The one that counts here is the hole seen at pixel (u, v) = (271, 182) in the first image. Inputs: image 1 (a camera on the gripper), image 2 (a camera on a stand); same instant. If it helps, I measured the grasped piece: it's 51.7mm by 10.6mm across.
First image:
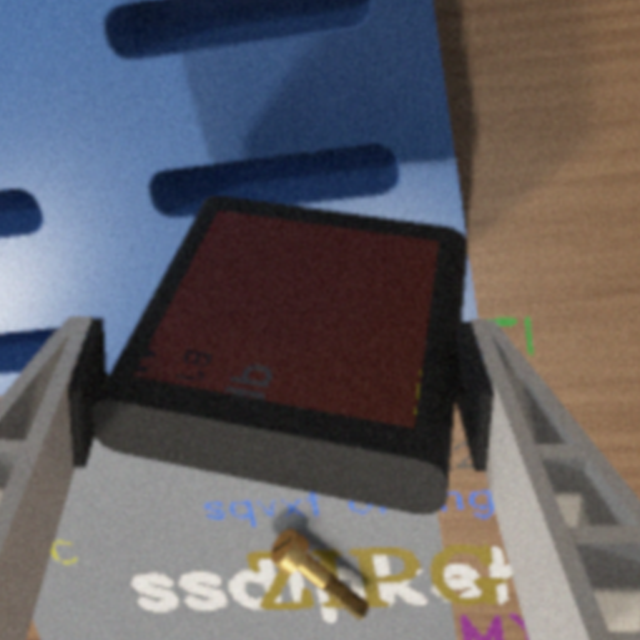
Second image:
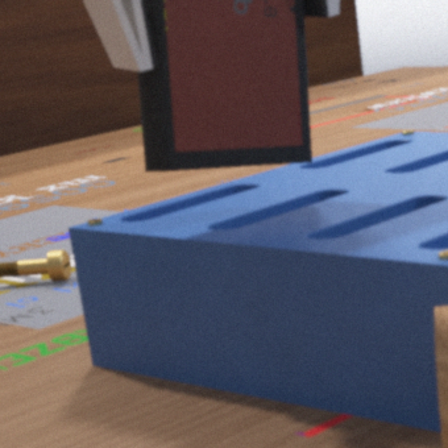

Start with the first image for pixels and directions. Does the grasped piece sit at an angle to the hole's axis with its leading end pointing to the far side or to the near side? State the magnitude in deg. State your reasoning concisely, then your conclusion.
Leading end at (330, 232)
50 mm back along its center line: (263, 447)
If it were straight, that would be at (308, 433)
The difference has a component of 25.8 px to the far side
At about 5.49 px/mm, that's 25.8 / 5.49 = 4.7 mm
Its rear end leans asin(4.7 / 50) = 5° that way, so its leading end points to the near side
Final answer: 5 degrees to the near side
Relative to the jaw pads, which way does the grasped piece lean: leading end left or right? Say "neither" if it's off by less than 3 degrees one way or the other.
right
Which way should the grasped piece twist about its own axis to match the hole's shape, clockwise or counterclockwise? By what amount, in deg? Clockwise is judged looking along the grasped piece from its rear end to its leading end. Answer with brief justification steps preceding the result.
Across its leading end, its midline runs from (201, 214) to (467, 252)
Matched to the hole, that would run from (205, 235) to (467, 229)
So it's rolled about 11° clockwise
Final answer: 11 degrees counterclockwise
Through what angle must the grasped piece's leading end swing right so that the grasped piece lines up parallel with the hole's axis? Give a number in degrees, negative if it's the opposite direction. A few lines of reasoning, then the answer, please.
Leading end at (330, 232)
50 mm back along its center line: (263, 447)
If it were straight, that would be at (308, 433)
The difference has a component of 41.9 px left
At about 7.19 px/mm, that's 41.9 / 7.19 = 5.8 mm
Its rear end leans asin(5.8 / 50) = 7° that way, so its leading end points right
Final answer: -7
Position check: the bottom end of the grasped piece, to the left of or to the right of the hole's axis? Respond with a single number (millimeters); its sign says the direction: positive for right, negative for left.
13.2
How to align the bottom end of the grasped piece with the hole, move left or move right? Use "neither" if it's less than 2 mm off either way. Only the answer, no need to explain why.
left
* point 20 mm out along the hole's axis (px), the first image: (258, 236)
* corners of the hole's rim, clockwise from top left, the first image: (144, 173), (393, 142), (401, 191), (157, 219)
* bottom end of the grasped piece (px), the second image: (231, 167)
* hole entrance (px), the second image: (280, 208)
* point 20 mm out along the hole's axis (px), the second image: (272, 137)
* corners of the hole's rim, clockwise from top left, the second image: (200, 227), (326, 188), (354, 190), (229, 230)
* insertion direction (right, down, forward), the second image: [0.09, 0.94, 0.33]
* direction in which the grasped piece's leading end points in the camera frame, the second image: [0.04, 0.98, 0.19]
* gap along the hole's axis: 14.1 mm
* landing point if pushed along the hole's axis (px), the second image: (238, 217)
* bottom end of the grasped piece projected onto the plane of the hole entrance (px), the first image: (334, 195)
